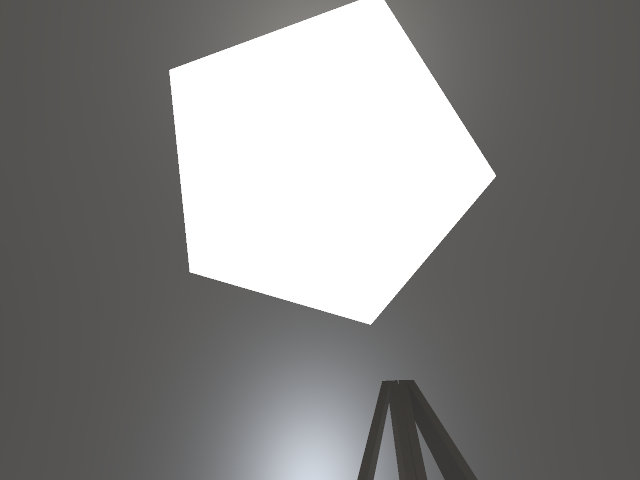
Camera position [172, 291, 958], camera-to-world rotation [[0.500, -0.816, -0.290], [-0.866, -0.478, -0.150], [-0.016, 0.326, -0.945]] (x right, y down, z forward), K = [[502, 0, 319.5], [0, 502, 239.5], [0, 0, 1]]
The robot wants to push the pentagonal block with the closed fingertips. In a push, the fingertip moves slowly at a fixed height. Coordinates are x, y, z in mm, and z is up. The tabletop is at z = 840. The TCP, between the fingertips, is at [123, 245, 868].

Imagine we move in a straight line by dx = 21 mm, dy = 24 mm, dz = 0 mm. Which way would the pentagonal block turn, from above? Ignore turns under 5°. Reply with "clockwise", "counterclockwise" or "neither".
neither
